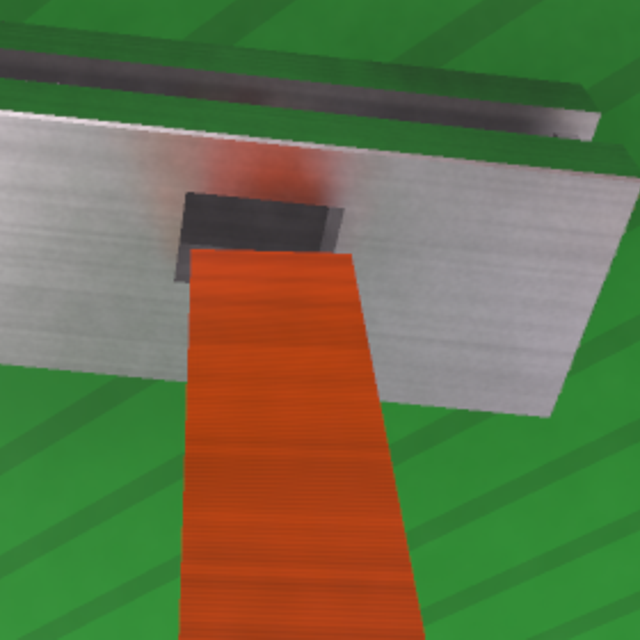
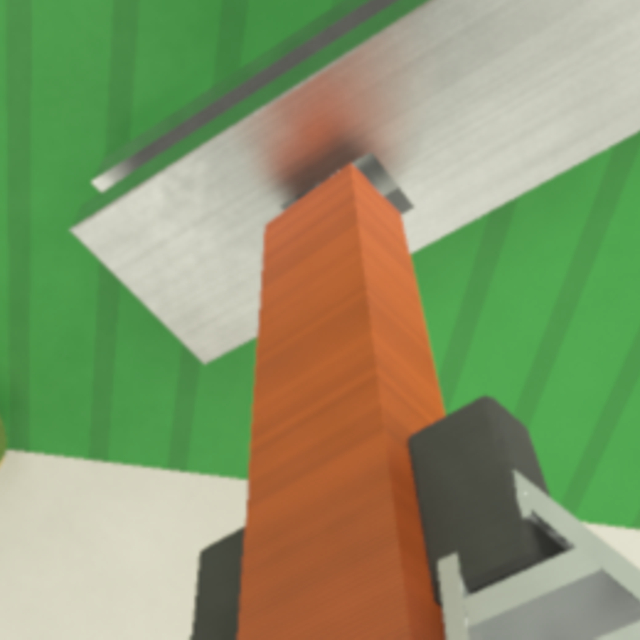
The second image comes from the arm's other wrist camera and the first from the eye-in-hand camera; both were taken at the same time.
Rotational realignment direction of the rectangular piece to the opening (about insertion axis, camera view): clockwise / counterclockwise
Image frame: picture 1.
clockwise
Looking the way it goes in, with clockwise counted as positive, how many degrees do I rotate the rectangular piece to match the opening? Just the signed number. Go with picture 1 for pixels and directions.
+5
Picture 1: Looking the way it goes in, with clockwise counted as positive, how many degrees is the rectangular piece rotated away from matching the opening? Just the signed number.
-5
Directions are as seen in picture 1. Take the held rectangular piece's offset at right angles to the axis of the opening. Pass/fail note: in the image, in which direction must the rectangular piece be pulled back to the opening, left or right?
Left
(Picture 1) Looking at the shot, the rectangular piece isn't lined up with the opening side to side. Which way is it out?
Right
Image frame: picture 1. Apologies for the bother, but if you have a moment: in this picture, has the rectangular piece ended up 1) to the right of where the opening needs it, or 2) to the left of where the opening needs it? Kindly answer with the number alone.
1
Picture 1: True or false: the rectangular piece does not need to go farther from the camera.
True
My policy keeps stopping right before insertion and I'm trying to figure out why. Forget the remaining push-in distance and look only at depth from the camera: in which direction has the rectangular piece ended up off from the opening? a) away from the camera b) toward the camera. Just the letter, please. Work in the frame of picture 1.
a
